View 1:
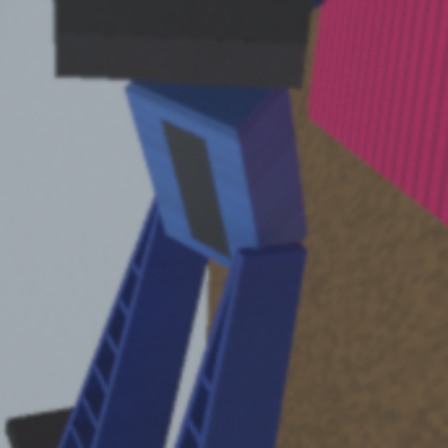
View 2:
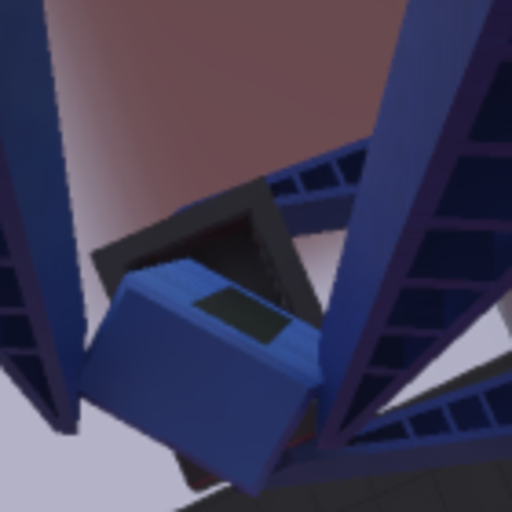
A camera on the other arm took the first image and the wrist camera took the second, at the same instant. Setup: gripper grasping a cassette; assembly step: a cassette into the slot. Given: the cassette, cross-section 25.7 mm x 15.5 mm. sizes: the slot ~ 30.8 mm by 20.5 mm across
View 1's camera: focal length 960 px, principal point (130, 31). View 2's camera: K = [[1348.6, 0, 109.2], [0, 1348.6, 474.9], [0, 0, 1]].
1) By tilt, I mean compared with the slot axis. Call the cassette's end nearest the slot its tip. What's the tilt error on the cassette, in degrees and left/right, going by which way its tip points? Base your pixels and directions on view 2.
5.5° right

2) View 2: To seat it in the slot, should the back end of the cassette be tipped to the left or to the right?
right

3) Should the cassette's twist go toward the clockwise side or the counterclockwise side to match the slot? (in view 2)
clockwise

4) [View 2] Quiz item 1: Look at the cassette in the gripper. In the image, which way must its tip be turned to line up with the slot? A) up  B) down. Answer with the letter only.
B

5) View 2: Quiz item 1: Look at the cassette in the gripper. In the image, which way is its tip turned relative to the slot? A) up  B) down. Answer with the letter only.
A

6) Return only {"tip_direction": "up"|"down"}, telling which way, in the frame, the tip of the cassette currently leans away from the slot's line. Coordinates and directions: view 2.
{"tip_direction": "up"}

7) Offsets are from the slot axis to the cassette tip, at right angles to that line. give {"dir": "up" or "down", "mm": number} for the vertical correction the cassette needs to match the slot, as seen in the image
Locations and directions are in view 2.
{"dir": "up", "mm": 4.1}

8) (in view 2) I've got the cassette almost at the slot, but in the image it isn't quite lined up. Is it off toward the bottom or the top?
bottom

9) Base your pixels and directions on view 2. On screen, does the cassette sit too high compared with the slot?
No

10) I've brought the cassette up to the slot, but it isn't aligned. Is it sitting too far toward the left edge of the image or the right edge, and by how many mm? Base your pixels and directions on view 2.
The right edge, 2.5 mm

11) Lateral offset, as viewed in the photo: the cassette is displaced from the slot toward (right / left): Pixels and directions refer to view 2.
Right

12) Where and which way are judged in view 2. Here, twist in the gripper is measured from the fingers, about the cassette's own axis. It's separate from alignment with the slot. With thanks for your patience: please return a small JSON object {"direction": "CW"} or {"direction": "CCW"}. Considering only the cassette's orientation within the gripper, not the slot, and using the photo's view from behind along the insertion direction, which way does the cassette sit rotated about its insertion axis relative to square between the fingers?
{"direction": "CW"}

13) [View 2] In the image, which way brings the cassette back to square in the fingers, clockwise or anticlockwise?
anticlockwise

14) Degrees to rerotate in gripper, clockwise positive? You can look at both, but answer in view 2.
-25.2°
